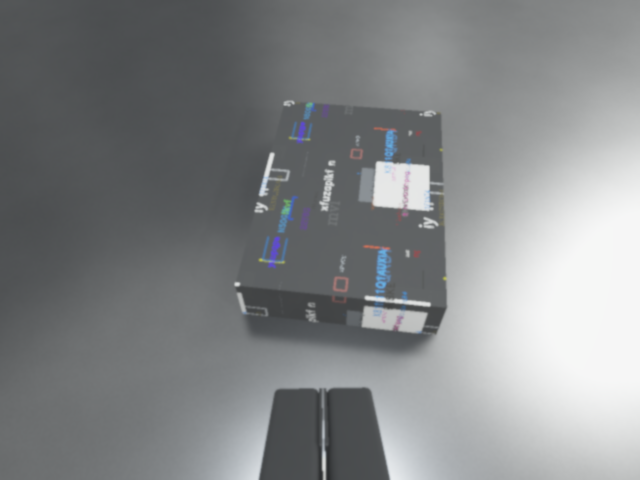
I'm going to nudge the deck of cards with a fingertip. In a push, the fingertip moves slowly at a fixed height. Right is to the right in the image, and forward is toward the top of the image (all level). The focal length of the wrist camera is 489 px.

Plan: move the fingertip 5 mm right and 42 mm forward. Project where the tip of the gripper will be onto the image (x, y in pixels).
[339, 279]

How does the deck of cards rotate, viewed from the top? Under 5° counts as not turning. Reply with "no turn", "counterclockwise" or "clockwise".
no turn
